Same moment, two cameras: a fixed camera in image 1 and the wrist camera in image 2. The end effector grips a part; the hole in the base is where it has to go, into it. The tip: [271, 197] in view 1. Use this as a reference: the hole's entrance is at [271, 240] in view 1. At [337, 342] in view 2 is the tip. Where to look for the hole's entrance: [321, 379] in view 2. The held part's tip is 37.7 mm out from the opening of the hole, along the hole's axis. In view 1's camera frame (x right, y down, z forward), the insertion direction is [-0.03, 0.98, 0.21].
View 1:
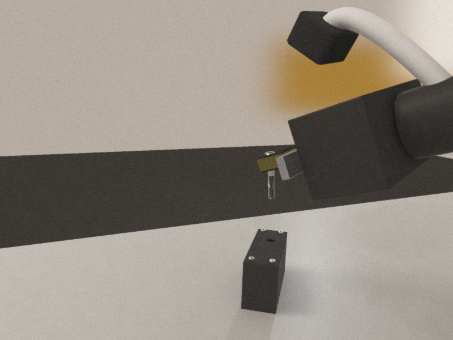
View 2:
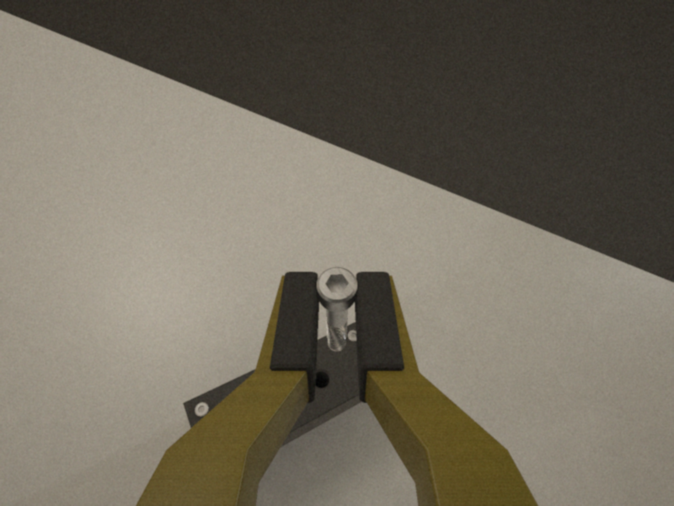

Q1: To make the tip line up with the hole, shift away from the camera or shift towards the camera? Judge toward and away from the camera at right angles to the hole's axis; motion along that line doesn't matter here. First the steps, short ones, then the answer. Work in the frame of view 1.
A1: View 1: tip at [271, 197], hole at [271, 240]
View 2: tip at [337, 342], hole at [321, 379]
Let g be the gap along the axis, d the offset away from view 1's camera, and s the offset to the right in view 1
s ≈ -1.4 mm
In view 1 it looks 36.1 mm out along the axis: 0.93 g + 0.36 d = 36.1
In view 2 it looks 12.0 mm out along the axis: 0.24 g + 0.8 d - 0.55 s = 12.0
Solving: g = 37.8 mm, d = 2.7 mm
Final answer: towards
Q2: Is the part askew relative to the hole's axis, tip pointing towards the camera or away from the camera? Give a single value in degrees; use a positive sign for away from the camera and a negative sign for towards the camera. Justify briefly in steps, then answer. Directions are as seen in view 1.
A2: If it were straight, the part would be seen about 75° from end-on
It's seen about 69° from end-on
Its back end leans 75 - 69 = 6° towards the camera, so its tip points away from the camera
Final answer: 6
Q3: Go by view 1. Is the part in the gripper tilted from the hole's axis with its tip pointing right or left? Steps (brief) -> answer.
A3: Tip at [271, 197]
30 mm back along its center line: [270, 164]
If it were straight, that would be at [273, 163]
The difference has a component of 3.0 px left
At about 1.19 px/mm, that's 3.0 / 1.19 = 2.5 mm
Its back end leans asin(2.5 / 30) = 5° that way, so its tip points right
Final answer: right
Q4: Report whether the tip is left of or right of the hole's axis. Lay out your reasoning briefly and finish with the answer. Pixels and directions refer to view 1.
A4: Tip at [271, 197], hole at [271, 240]
Gap along the axis ≈ 37.7 mm
Pushed straight in, it lands at [269, 238]
Its miss has a component of 1.6 px left
Scale that way ≈ 1.14 px/mm
Offset = 1.6 / 1.14 = 1.4 mm
Final answer: left
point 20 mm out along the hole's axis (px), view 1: [272, 218]
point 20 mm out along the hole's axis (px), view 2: [326, 365]
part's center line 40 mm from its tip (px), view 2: [337, 283]
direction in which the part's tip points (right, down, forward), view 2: [0.00, 0.54, 0.84]
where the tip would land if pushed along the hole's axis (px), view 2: [324, 372]
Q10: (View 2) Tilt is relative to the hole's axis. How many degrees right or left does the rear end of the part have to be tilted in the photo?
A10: 7° right.
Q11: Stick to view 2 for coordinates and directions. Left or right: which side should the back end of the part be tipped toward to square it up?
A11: Right
